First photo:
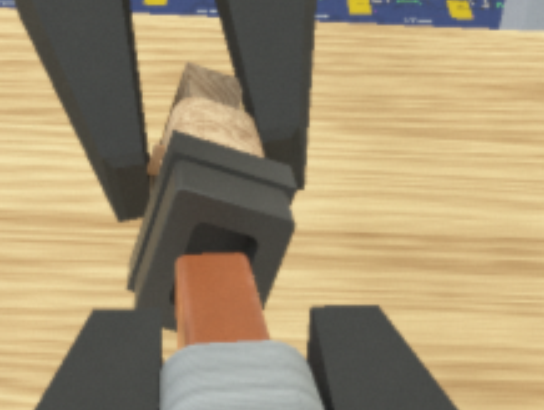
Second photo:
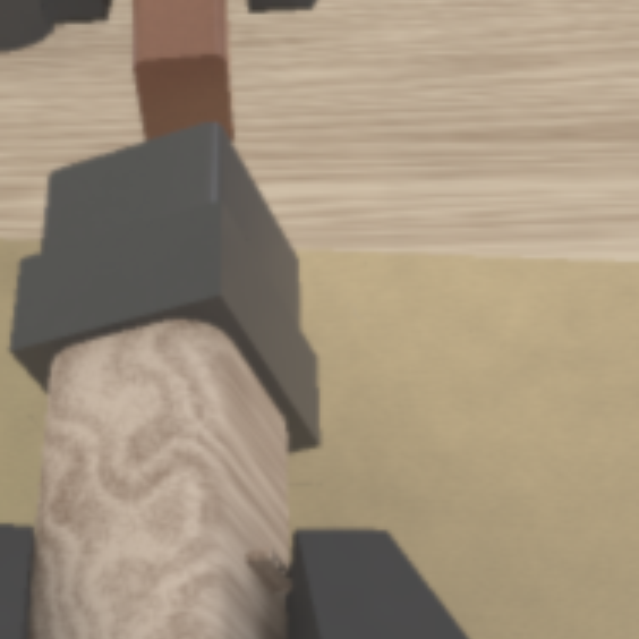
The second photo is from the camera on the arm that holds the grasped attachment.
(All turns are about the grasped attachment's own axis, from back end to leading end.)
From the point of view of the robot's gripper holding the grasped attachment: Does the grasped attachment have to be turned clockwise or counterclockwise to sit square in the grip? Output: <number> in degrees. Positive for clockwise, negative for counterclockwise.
28
